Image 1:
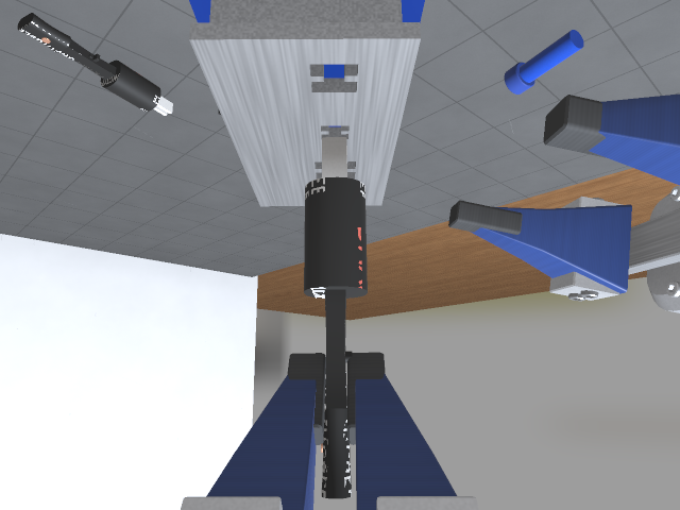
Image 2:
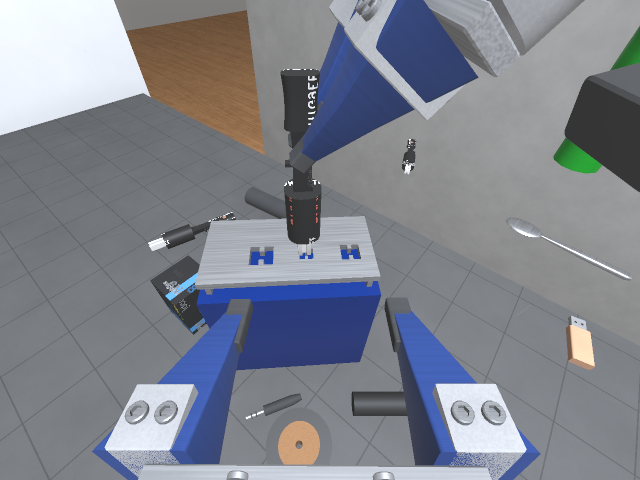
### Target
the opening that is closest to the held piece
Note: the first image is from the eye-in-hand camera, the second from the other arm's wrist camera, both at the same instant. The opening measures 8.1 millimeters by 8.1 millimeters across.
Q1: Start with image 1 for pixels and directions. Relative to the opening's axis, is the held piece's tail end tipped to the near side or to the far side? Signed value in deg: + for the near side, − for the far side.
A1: 0
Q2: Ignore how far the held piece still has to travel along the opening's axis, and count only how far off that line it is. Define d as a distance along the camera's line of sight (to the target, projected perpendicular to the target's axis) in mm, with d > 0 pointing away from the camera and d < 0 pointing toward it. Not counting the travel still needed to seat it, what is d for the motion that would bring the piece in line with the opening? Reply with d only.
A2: -1
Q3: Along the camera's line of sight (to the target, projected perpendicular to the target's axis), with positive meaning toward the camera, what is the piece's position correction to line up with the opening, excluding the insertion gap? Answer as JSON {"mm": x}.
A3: {"mm": 1}
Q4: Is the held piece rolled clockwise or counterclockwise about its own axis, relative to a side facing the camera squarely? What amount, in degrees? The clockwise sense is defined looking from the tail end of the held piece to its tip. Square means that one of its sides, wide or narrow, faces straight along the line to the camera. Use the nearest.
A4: counterclockwise, 2 degrees
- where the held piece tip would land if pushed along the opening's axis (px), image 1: (334, 134)
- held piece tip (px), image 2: (304, 250)
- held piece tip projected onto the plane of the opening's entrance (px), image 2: (304, 253)
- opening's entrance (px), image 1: (334, 132)
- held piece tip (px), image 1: (335, 142)
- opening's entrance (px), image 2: (306, 253)
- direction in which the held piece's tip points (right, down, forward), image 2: [-0.02, 0.68, 0.73]
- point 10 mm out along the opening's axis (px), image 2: (306, 242)
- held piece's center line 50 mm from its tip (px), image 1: (335, 311)
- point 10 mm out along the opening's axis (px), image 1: (335, 164)
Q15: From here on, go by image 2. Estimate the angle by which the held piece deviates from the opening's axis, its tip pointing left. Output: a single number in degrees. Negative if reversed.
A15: 0
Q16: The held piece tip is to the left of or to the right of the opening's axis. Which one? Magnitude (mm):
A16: left, 1 mm
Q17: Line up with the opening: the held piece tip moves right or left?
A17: right
